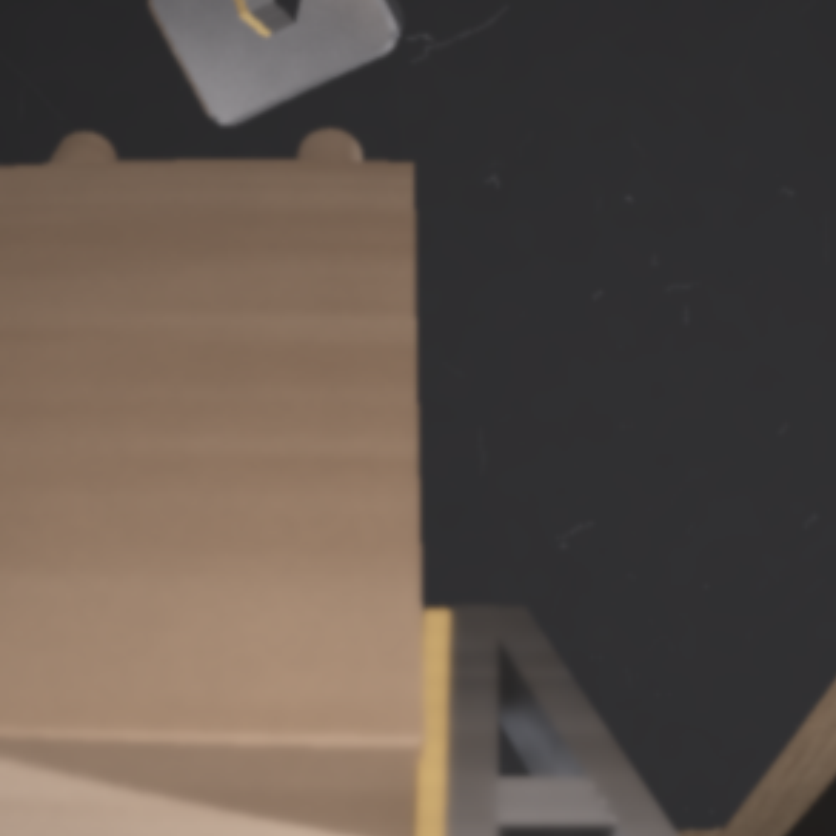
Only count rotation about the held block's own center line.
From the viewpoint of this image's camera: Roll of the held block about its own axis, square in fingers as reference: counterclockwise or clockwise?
Clockwise
